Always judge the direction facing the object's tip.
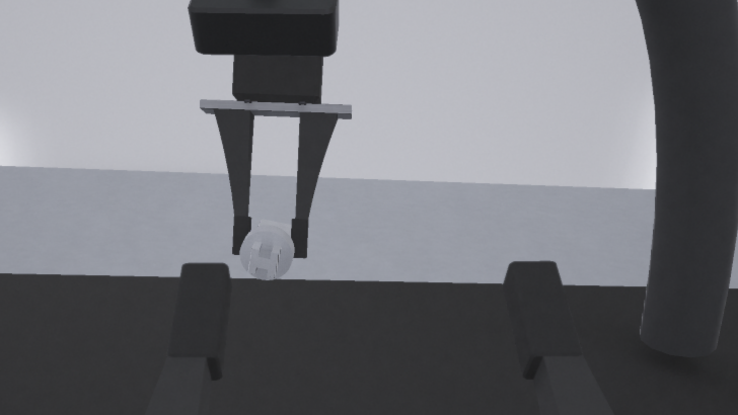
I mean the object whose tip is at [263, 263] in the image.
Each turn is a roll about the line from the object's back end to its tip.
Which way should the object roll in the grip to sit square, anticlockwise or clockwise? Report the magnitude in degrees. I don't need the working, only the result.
anticlockwise, 9°
